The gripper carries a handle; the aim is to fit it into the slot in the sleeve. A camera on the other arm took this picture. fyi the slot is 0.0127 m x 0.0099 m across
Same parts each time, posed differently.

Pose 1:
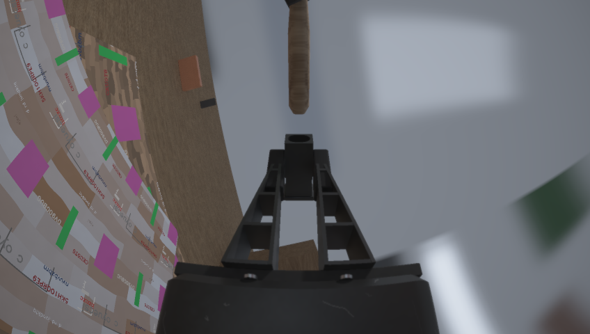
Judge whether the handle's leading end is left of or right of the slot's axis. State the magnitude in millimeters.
0.0 mm
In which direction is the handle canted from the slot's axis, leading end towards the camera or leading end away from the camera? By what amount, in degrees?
0 degrees
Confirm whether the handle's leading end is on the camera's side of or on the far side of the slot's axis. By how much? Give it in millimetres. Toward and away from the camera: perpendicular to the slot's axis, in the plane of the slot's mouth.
0.0 mm
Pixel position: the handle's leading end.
[299, 113]

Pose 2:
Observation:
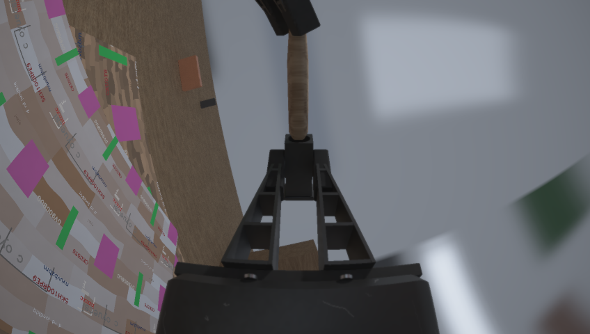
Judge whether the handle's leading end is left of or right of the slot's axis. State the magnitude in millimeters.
Left, 0.2 mm
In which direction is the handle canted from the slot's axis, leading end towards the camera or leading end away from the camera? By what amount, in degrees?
0 degrees
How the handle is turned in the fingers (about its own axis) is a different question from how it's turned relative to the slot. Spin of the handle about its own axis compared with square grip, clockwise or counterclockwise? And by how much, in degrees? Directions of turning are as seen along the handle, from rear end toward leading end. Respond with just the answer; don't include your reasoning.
Clockwise, 28 degrees
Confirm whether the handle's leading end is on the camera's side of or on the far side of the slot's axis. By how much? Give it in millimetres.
0.0 mm
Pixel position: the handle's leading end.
[298, 138]

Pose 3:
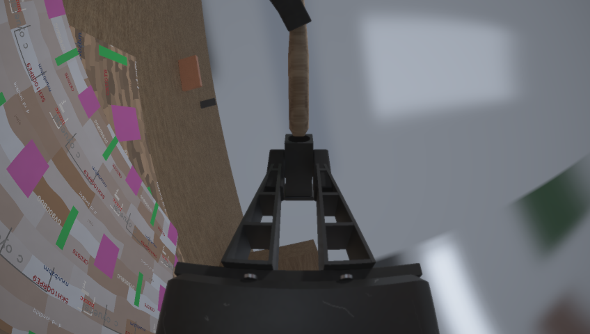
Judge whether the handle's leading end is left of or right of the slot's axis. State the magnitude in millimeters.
0.0 mm
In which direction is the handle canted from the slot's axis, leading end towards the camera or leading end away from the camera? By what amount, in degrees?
Towards, 7 degrees
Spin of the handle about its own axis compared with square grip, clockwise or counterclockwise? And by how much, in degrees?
0 degrees
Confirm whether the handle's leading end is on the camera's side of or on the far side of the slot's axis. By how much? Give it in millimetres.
Camera's side, 1.8 mm
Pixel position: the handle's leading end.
[298, 135]

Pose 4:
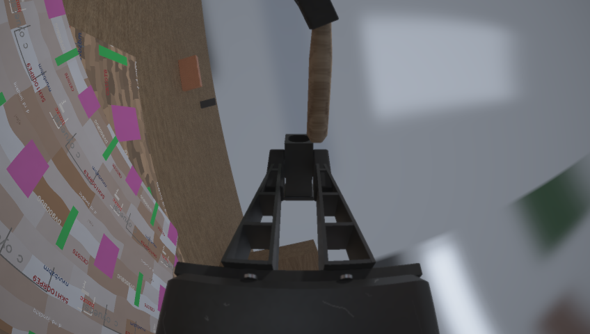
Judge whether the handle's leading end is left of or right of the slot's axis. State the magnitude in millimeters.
Right, 9.6 mm
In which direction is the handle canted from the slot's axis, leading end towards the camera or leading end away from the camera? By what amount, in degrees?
Away, 1 degree
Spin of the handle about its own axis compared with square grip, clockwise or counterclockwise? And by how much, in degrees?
0 degrees
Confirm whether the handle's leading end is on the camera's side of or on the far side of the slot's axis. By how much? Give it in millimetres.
Camera's side, 9.6 mm
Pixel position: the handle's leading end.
[316, 141]

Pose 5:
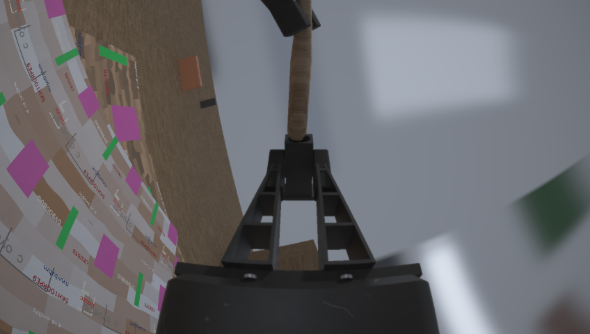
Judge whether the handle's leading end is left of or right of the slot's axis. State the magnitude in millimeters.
Left, 1.4 mm
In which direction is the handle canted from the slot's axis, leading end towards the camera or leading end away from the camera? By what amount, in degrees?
0 degrees
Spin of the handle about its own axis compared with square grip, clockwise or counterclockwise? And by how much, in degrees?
Counterclockwise, 21 degrees
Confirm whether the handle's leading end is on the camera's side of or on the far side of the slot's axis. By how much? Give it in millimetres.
Camera's side, 0.9 mm
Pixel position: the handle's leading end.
[296, 138]

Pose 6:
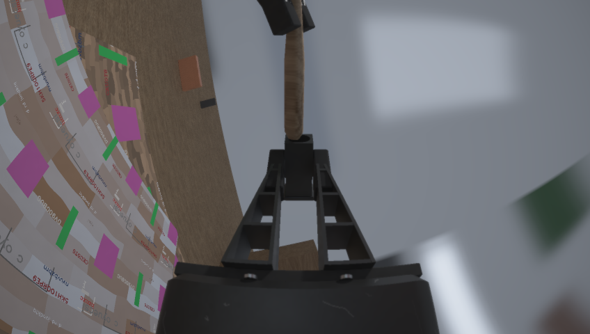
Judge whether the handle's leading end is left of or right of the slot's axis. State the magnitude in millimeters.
Left, 3.0 mm
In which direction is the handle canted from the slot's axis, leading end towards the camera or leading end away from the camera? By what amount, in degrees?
Towards, 2 degrees
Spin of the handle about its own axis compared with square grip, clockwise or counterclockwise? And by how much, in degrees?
Clockwise, 1 degree
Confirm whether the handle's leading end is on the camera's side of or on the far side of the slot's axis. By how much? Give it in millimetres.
0.0 mm
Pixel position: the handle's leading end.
[293, 138]

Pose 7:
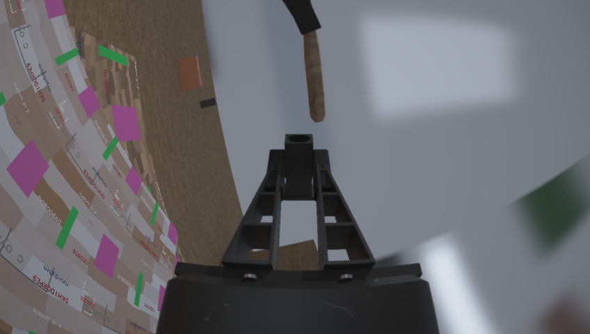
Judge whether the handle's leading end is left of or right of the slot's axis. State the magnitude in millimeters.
Right, 11.6 mm
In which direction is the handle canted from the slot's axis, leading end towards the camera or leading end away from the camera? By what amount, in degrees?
Towards, 4 degrees
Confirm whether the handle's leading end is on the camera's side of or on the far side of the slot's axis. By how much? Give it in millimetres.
Far side, 27.2 mm
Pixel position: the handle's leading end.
[318, 121]

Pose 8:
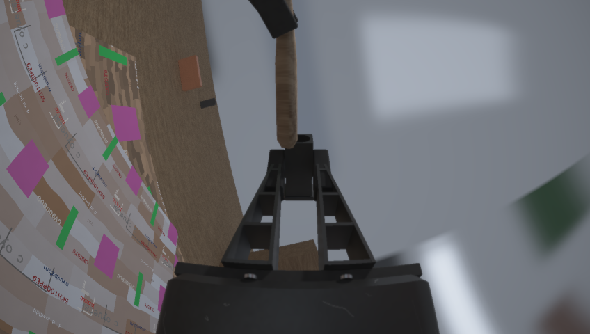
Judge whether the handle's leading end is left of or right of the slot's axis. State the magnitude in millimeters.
Left, 6.3 mm
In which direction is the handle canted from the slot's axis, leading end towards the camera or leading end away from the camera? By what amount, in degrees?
Towards, 8 degrees
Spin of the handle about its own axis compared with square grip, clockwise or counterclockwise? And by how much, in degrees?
Clockwise, 23 degrees
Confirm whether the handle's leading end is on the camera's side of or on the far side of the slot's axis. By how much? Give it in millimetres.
Camera's side, 13.1 mm
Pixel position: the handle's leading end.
[287, 146]
